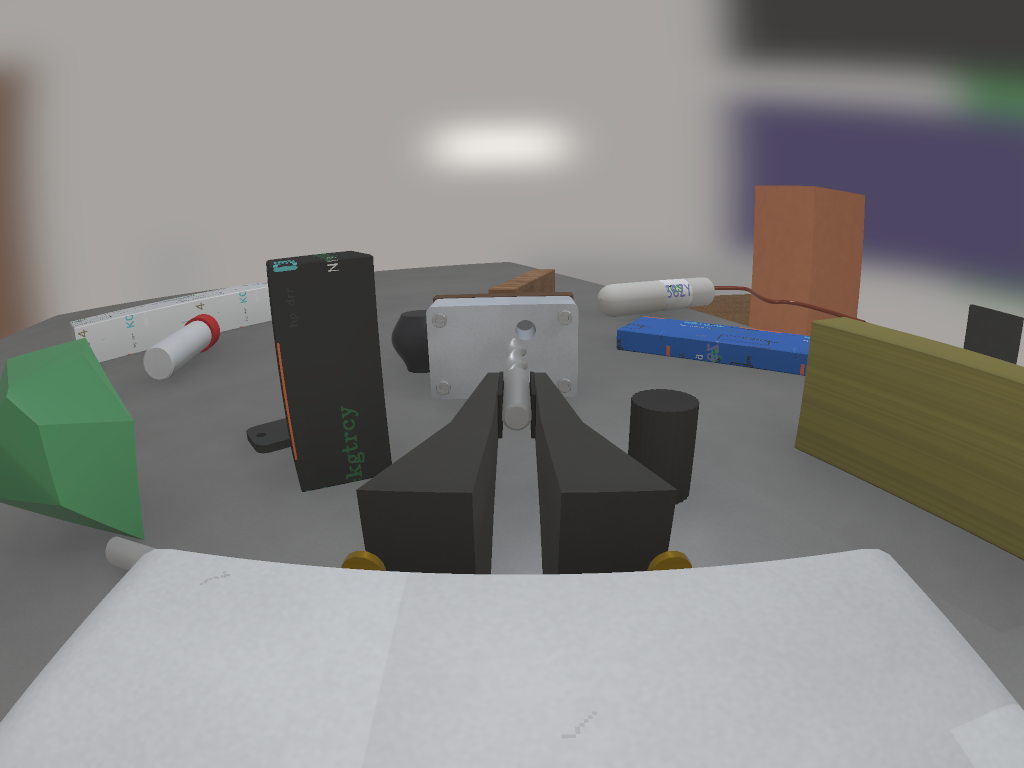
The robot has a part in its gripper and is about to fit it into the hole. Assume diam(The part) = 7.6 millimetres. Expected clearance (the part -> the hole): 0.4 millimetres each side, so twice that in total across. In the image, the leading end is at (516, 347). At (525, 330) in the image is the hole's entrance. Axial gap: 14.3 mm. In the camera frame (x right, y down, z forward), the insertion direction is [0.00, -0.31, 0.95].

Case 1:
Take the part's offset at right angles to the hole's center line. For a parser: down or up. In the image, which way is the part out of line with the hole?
down
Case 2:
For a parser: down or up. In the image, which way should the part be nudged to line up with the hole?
up
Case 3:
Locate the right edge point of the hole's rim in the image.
(535, 330)
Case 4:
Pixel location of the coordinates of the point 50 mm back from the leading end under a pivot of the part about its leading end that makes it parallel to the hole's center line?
(516, 388)
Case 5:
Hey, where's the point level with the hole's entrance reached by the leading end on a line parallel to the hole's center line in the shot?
(516, 338)
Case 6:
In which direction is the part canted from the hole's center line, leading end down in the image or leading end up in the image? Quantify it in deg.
0.0°
